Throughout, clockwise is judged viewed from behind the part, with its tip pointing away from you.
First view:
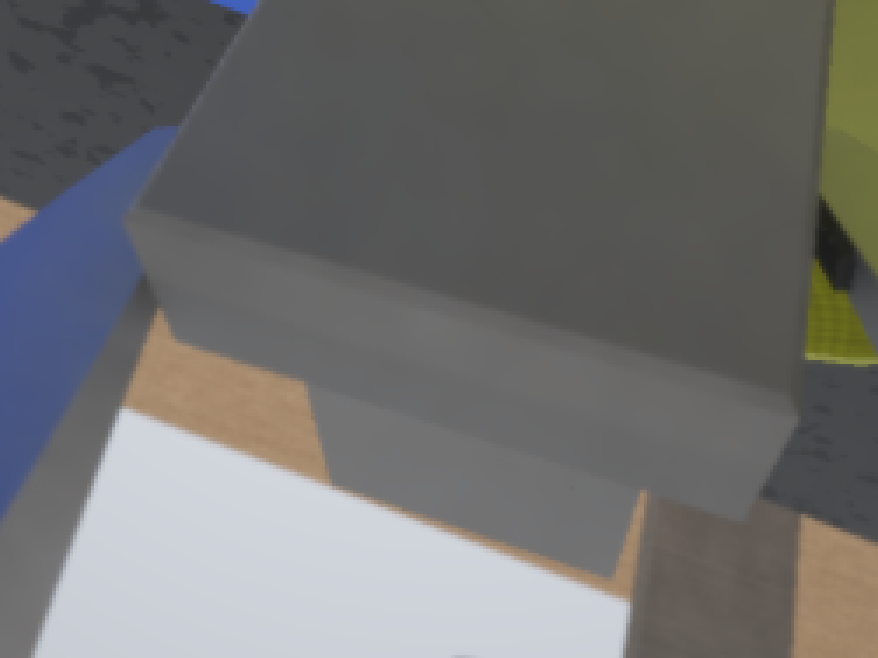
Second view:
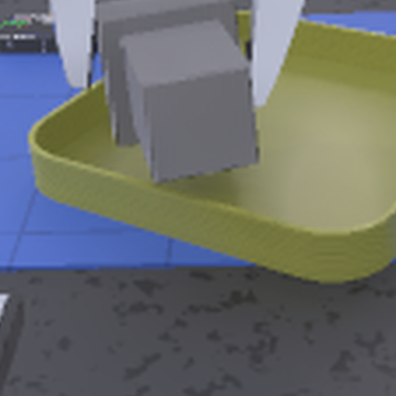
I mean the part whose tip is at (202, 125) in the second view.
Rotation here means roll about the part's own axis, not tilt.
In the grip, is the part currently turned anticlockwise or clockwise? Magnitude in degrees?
18 degrees clockwise
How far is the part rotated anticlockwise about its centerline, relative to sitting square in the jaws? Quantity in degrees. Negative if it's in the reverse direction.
-18
